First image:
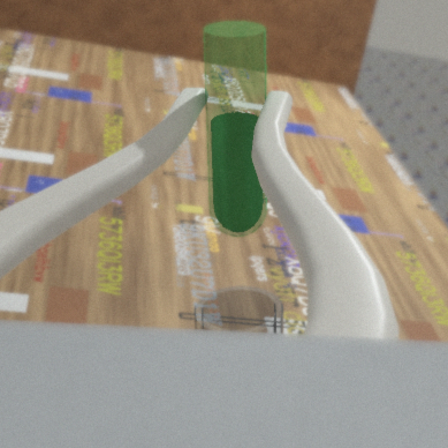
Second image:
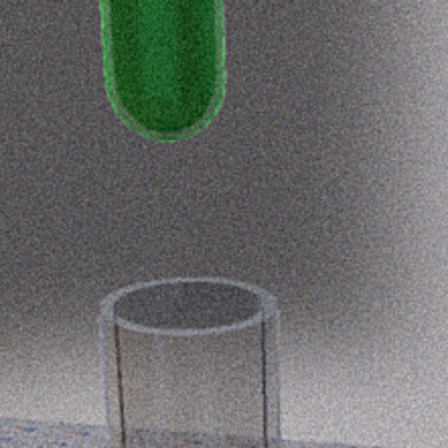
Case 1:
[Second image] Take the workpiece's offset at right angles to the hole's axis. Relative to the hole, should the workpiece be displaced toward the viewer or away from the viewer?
Toward the viewer

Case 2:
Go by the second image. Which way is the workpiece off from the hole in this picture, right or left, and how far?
Left, 1 mm

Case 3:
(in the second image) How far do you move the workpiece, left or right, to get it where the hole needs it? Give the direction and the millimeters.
1 mm right
